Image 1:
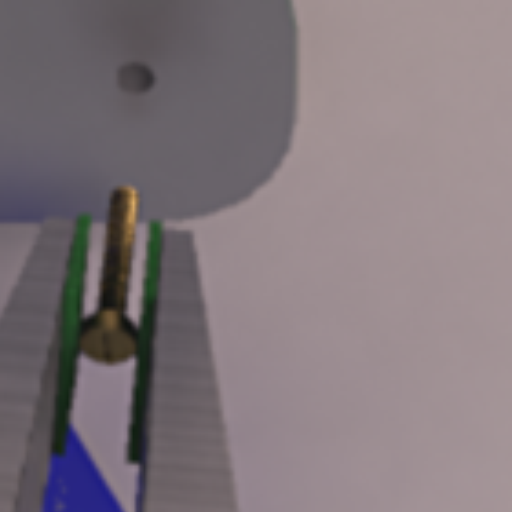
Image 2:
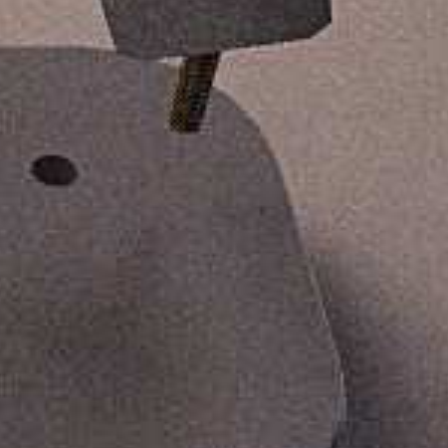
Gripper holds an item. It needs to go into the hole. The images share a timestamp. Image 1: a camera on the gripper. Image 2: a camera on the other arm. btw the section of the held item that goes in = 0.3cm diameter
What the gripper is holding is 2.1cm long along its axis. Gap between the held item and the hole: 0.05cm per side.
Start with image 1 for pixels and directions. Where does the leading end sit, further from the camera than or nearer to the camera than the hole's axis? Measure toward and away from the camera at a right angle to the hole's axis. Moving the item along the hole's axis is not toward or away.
further
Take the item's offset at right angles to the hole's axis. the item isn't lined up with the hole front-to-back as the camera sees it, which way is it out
back, away from the camera
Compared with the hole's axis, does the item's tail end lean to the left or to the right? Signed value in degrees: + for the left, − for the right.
0
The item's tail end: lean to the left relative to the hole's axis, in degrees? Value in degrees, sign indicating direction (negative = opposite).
0
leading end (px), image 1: (124, 196)
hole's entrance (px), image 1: (134, 78)
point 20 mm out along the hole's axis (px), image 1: (119, 212)
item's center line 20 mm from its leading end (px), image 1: (108, 340)
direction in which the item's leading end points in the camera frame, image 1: [0.10, -0.65, 0.76]
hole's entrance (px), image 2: (54, 170)
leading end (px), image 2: (183, 123)
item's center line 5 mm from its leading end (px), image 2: (195, 80)
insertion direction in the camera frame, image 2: [-0.04, 0.72, 0.70]
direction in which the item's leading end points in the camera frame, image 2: [-0.04, 0.72, 0.70]
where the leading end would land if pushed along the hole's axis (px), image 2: (167, 182)
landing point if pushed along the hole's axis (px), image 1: (129, 151)
